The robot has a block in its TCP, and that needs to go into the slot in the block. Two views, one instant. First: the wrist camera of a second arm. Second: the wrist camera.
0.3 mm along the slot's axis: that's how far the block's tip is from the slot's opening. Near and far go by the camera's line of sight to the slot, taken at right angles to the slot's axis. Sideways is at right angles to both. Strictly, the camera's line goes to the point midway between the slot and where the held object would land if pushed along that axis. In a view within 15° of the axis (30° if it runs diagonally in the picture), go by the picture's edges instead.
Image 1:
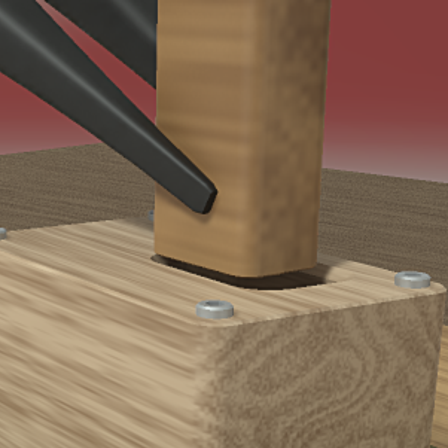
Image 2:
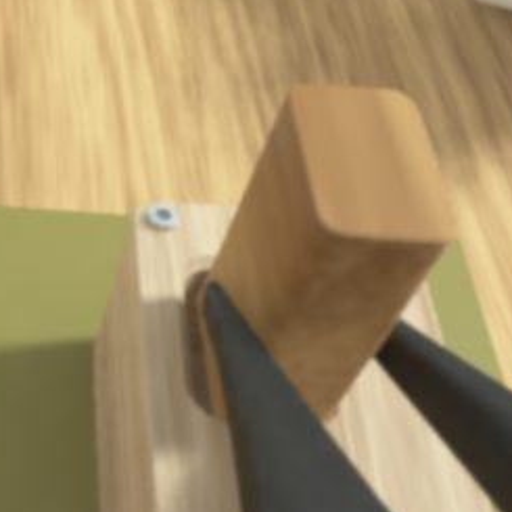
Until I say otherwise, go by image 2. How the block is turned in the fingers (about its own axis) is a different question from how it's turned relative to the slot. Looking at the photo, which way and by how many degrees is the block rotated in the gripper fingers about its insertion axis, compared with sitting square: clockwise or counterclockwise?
clockwise, 4.0°

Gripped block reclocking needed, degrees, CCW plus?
+4.0°

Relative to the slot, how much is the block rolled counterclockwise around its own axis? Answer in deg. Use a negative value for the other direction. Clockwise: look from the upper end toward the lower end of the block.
1.5

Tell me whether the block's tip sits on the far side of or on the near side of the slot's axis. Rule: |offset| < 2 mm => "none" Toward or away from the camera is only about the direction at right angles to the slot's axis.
Near side

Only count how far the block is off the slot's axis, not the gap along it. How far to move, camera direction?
4.5 mm away from the camera.

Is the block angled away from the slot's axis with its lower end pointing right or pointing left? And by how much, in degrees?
Left, 1.1 degrees
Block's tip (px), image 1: (232, 259)
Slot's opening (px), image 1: (249, 266)
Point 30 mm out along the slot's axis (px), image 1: (258, 104)
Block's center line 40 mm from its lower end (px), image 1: (240, 44)
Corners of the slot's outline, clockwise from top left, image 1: (149, 256), (241, 245), (357, 276), (259, 290)
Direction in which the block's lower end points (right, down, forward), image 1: [0.03, 0.95, 0.32]
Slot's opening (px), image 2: (254, 336)
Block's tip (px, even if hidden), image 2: (258, 359)
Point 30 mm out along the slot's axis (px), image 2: (306, 228)
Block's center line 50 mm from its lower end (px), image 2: (365, 162)
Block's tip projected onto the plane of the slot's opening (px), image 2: (257, 360)
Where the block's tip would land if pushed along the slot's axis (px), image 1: (232, 261)

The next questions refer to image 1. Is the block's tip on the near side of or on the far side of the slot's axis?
Far side

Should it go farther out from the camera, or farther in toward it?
Farther in toward the camera, 4.0 mm.
